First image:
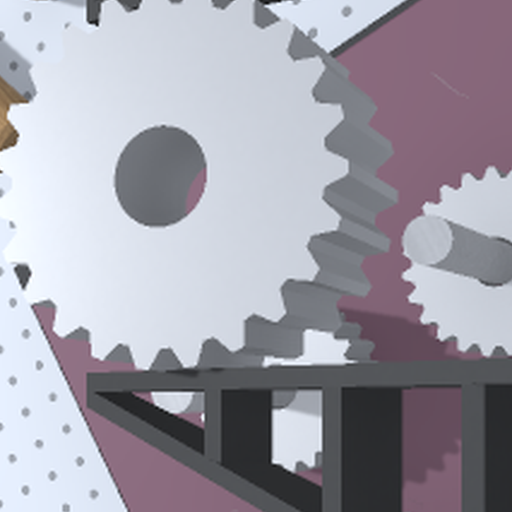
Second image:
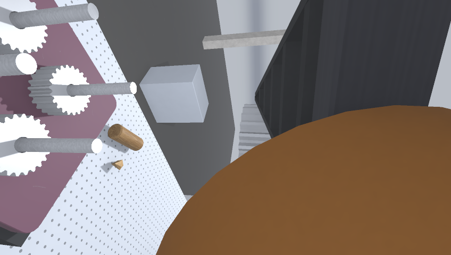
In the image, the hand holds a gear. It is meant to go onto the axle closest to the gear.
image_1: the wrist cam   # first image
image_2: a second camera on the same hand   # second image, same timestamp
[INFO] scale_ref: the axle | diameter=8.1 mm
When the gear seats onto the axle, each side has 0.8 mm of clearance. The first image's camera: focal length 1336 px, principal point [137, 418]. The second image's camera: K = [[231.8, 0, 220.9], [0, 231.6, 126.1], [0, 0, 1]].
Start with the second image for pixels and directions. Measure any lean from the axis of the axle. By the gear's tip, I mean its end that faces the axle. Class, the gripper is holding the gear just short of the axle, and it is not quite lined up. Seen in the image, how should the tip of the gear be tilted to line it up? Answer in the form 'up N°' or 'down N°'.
down 3°

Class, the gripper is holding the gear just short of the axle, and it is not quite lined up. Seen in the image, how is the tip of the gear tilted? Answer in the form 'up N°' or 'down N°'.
up 3°

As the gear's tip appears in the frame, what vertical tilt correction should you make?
Tip tilted down

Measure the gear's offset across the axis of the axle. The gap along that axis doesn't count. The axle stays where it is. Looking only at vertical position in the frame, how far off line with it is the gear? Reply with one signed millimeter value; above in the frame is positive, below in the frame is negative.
+2.7 mm

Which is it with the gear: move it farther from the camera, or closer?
Move it farther from the camera, 1.0 mm.
